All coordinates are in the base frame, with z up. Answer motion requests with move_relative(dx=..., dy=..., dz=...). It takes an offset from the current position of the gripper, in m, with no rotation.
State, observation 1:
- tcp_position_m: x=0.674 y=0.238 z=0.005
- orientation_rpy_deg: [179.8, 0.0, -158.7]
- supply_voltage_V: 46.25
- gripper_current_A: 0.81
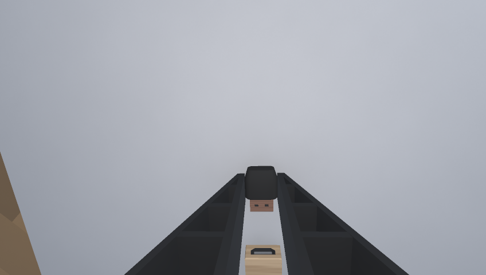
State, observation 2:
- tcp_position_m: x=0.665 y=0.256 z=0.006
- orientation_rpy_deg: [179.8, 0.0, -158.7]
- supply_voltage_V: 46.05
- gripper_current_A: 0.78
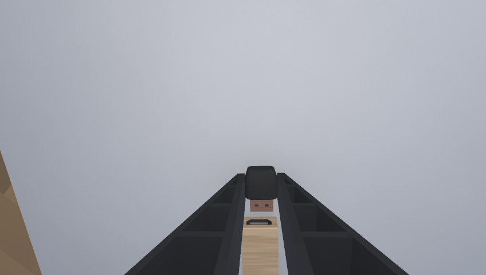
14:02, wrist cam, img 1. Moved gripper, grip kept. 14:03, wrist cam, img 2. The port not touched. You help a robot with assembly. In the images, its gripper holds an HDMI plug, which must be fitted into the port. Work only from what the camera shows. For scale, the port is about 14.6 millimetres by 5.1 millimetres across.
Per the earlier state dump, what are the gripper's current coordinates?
x=0.665 y=0.256 z=0.006

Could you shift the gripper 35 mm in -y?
move_relative(dx=0.000, dy=-0.035, dz=0.000)

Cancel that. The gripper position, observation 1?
x=0.674 y=0.238 z=0.005
